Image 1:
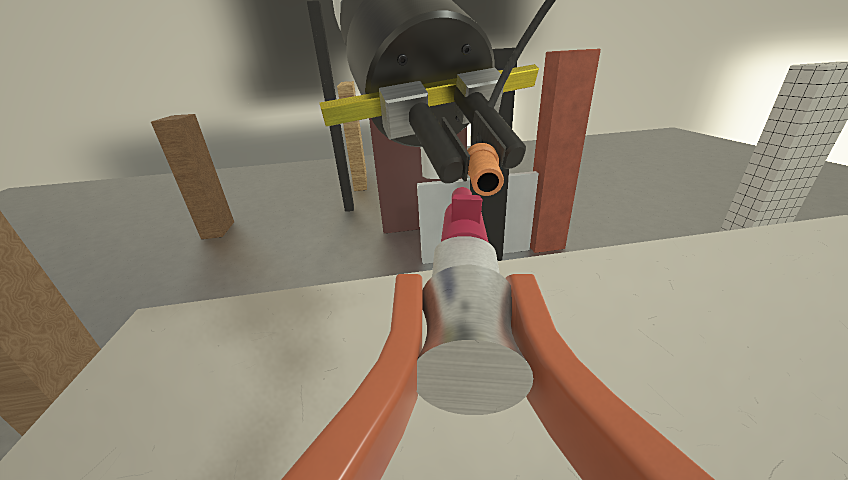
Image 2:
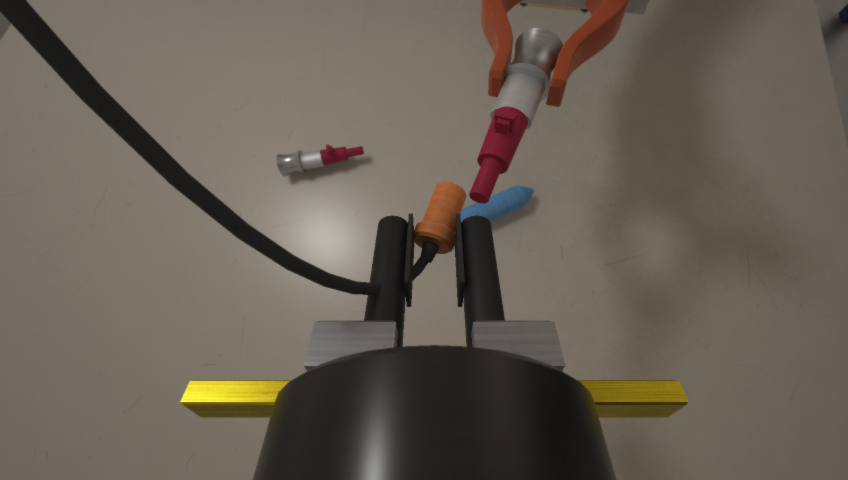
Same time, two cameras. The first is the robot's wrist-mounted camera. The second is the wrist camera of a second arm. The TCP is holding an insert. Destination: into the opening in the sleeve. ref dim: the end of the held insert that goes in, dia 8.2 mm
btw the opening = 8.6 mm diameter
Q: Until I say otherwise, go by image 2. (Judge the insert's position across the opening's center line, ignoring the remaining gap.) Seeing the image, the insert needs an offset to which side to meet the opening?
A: The left
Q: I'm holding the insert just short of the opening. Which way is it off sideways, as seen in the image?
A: Right.
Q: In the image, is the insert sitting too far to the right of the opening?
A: Yes
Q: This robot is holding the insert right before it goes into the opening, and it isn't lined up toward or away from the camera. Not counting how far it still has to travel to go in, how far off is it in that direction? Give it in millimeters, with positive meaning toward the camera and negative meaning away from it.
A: -2.6 mm
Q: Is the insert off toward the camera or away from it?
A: away
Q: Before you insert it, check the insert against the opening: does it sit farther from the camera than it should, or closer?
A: Farther
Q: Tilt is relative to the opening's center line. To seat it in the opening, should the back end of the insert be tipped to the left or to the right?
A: left
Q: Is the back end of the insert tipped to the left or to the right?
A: right
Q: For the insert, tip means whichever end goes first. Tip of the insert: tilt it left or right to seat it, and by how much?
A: Right by 4°
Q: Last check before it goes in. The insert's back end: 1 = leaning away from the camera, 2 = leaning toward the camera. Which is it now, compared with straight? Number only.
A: 2
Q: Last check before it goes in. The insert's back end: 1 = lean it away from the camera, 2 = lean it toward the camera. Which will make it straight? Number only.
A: 1
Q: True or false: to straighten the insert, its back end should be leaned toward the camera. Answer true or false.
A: false
